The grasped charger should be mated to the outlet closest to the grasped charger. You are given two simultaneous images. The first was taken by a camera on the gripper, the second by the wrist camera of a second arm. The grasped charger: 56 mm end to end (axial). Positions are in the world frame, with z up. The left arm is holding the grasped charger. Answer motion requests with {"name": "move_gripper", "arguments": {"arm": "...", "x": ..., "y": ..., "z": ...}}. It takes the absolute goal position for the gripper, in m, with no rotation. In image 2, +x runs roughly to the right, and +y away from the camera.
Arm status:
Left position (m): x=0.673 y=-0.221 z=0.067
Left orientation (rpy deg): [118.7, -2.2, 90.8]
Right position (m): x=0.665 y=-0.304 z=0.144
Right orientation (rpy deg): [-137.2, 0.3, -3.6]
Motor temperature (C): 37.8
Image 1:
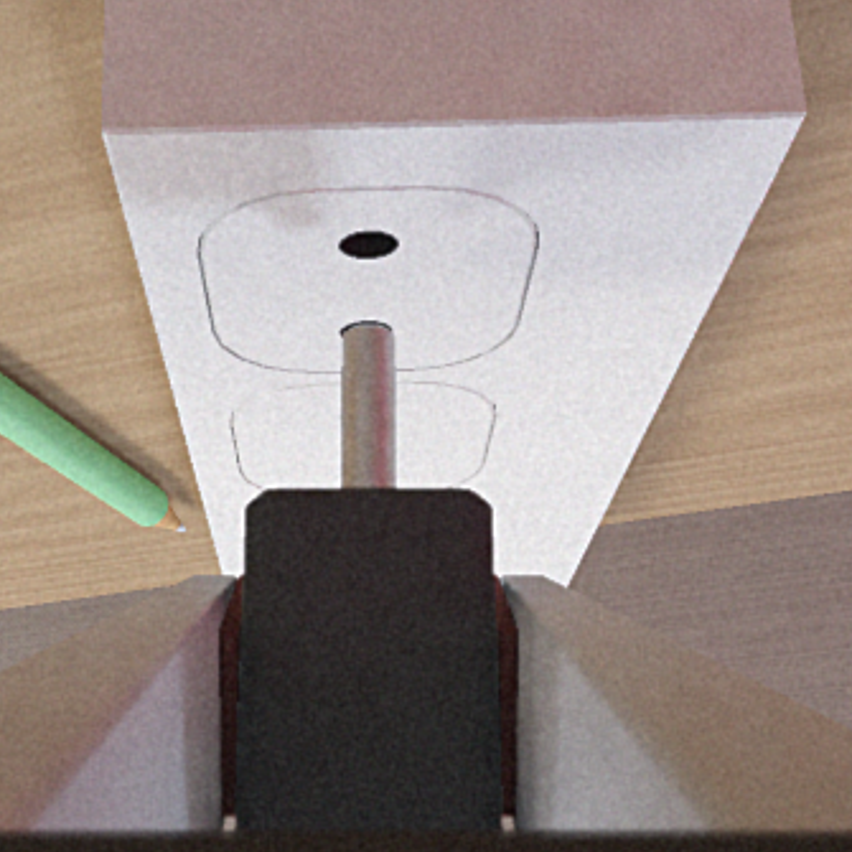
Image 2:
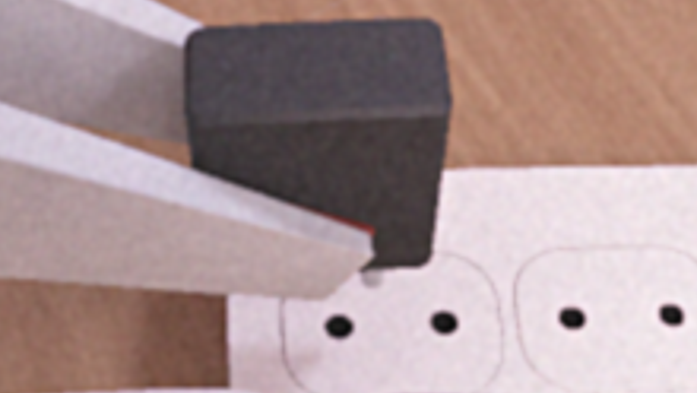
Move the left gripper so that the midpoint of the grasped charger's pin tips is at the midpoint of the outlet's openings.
{"name": "move_gripper", "arguments": {"arm": "left", "x": 0.687, "y": -0.220, "z": 0.052}}
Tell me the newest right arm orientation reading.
[-137.2, 0.3, -3.6]
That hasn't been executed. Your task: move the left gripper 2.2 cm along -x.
{"name": "move_gripper", "arguments": {"arm": "left", "x": 0.651, "y": -0.221, "z": 0.067}}
